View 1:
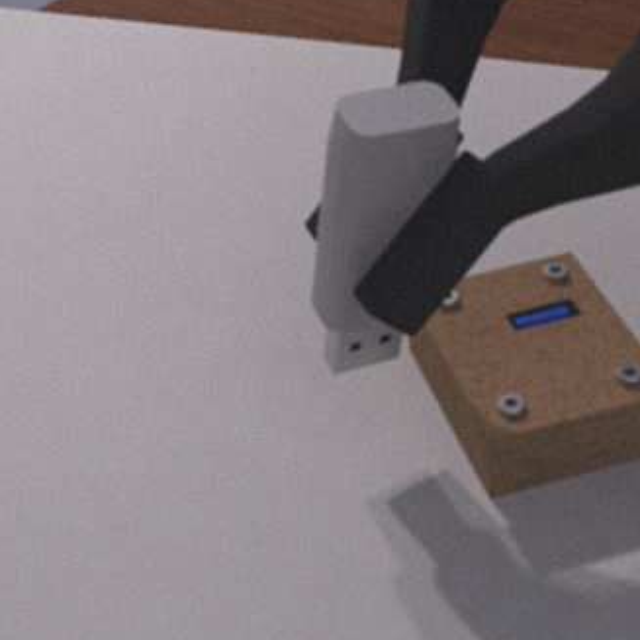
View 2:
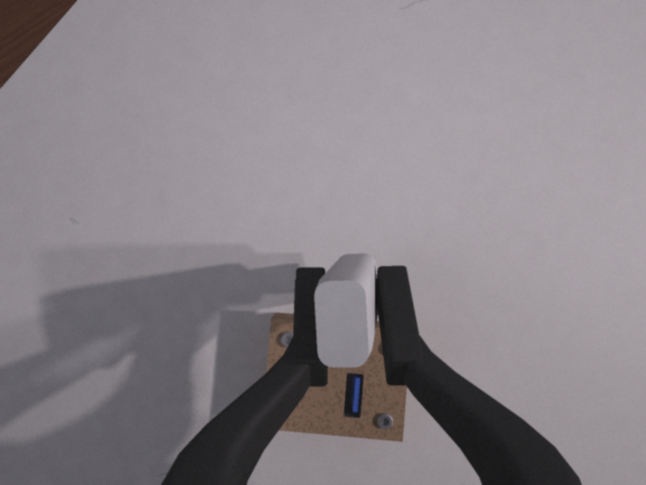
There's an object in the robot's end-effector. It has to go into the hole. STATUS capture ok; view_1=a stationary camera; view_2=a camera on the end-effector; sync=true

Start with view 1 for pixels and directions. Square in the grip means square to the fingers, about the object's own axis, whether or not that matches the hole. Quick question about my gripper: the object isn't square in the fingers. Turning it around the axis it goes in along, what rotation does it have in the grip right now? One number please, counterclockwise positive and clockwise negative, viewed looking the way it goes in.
2°
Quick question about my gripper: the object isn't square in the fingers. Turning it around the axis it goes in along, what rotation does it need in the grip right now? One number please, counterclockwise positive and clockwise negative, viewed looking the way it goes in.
-2°
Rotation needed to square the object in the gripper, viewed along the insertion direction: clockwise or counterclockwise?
Clockwise
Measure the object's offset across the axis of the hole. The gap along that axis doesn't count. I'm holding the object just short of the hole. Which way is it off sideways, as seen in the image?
Left.
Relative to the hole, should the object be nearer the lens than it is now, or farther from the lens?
Farther
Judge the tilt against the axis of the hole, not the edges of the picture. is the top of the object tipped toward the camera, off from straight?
yes
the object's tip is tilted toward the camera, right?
no
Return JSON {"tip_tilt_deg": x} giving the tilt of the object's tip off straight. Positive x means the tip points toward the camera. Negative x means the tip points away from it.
{"tip_tilt_deg": -5}
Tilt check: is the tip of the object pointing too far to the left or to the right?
left
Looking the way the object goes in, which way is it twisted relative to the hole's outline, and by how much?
Counterclockwise, 7°
